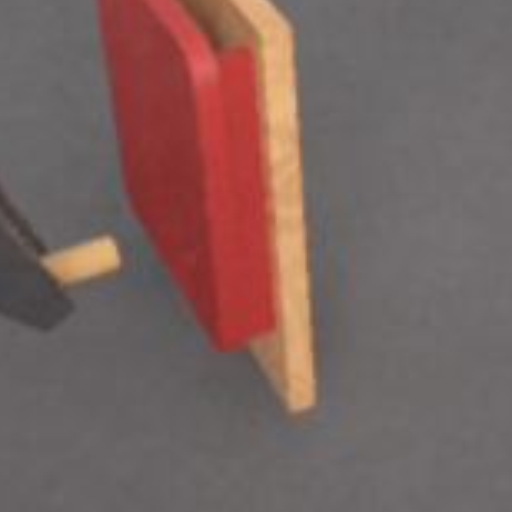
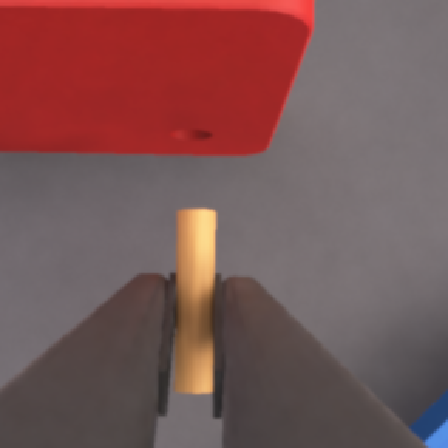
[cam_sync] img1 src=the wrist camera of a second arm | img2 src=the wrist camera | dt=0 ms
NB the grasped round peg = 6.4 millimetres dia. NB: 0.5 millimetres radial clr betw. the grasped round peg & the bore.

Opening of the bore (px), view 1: [191, 260]
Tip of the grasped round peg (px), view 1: [113, 251]
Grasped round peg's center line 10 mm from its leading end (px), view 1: [61, 268]
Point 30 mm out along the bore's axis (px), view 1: [40, 307]
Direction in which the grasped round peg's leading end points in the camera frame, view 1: [0.88, -0.30, 0.36]
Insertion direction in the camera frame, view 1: [0.89, -0.28, 0.36]
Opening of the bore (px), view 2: [191, 134]
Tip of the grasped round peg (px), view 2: [196, 211]
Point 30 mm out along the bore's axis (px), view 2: [186, 303]
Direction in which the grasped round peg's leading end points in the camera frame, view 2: [0.02, -1.00, 0.00]
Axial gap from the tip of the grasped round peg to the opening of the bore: 15.0 mm
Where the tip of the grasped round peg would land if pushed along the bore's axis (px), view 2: [198, 121]
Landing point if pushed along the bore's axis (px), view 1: [189, 228]
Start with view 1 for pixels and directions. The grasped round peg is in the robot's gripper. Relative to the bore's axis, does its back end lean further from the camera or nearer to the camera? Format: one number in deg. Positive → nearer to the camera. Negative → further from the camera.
0
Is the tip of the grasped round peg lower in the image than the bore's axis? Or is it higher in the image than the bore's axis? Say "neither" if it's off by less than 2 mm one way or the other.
Higher
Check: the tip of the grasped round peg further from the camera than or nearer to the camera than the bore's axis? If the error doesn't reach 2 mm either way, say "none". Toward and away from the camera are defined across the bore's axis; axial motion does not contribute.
Nearer
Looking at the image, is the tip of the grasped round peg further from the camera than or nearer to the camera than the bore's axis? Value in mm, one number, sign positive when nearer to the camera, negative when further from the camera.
+6.6
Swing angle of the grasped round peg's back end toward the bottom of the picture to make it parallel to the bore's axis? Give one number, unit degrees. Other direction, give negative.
-1
